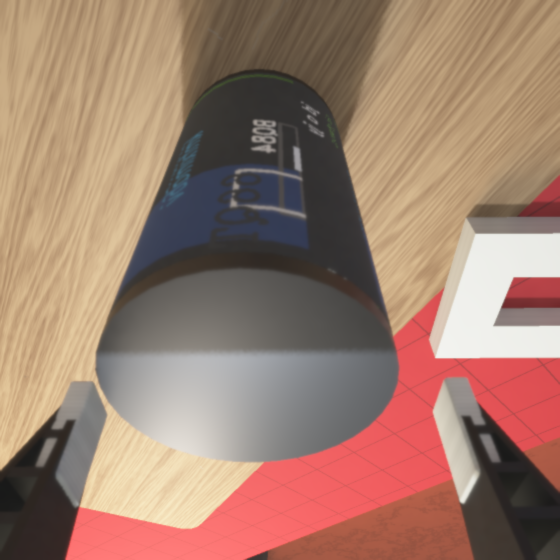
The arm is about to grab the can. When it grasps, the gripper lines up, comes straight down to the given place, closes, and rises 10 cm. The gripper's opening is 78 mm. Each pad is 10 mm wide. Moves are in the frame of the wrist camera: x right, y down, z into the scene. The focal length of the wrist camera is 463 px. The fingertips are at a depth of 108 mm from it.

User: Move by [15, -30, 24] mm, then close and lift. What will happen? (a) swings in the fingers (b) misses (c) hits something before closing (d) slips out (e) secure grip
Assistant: c
